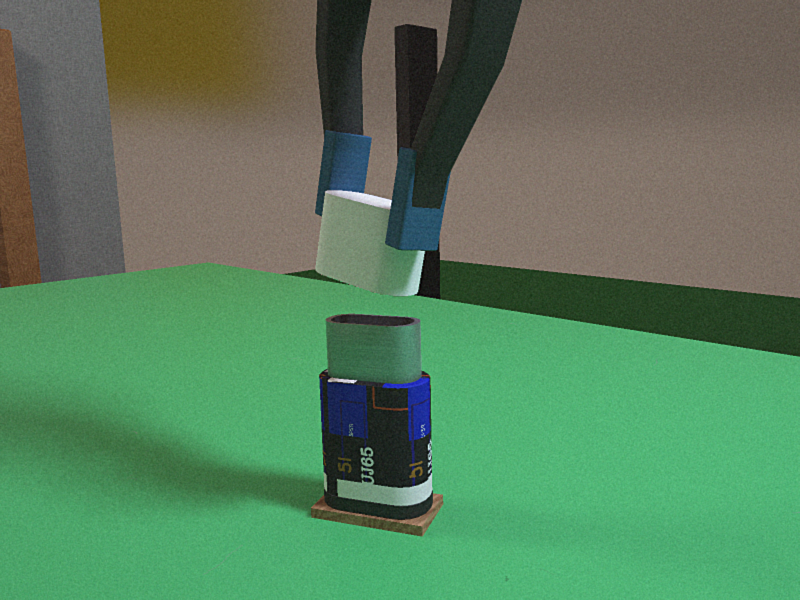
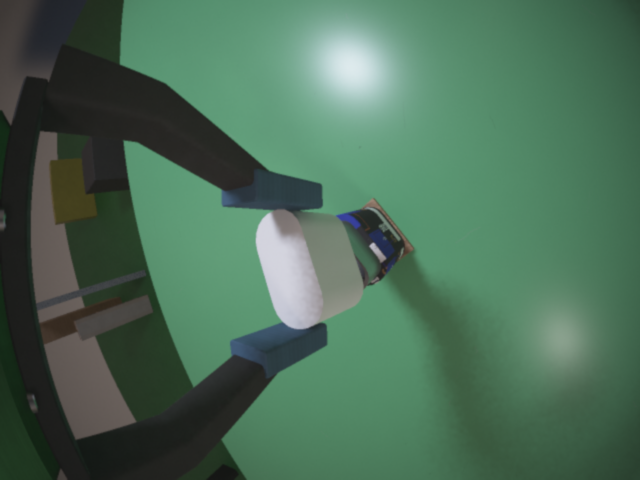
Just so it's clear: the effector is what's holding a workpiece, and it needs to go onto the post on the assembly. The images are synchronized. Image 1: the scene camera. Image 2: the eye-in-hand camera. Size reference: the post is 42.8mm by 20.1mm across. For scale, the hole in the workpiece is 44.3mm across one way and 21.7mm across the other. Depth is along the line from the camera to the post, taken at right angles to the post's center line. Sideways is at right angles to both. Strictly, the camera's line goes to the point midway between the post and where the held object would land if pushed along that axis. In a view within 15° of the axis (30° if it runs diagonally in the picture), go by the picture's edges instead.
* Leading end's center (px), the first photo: [365, 280]
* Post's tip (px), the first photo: [372, 319]
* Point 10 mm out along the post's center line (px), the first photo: [371, 297]
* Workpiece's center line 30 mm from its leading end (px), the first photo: [375, 210]
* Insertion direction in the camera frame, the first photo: [0.02, 0.98, 0.19]
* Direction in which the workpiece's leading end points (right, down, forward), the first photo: [-0.16, 0.95, 0.25]
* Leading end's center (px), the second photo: [332, 261]
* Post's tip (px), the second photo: [338, 260]
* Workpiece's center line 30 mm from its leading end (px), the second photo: [292, 268]
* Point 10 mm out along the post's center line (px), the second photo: [330, 264]
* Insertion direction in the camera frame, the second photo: [0.46, -0.18, 0.87]
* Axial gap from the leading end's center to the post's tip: 18.5 mm
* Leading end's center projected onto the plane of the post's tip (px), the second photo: [346, 253]
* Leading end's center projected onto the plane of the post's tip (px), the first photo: [366, 323]
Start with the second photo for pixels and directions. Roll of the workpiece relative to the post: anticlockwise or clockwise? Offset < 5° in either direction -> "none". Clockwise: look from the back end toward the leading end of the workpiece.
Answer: Clockwise
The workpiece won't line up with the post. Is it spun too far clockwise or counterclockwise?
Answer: It's spun 16° too far clockwise.
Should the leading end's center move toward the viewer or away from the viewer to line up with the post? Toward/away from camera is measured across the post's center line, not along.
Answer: Away
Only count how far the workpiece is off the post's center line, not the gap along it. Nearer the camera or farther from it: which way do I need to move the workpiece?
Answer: Farther from it.
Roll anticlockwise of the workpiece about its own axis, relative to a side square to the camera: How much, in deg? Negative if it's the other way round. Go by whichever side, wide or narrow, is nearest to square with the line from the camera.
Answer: +10
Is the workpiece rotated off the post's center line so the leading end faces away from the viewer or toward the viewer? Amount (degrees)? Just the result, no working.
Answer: Toward, 1°
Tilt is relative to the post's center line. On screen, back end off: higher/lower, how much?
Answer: Higher, 11°
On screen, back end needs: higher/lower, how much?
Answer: Lower, 11°
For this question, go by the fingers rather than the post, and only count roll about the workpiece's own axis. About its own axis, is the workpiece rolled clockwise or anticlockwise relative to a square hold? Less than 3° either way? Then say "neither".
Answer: Anticlockwise
